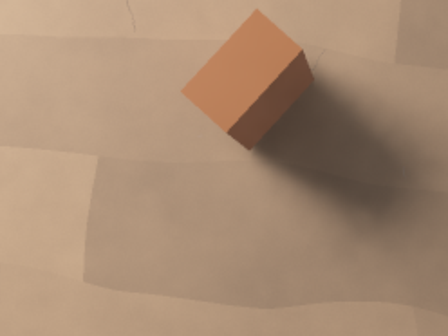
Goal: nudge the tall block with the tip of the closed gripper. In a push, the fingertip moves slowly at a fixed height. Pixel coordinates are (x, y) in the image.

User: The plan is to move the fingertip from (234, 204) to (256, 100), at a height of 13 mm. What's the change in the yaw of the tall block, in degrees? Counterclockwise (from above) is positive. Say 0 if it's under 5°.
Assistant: 0
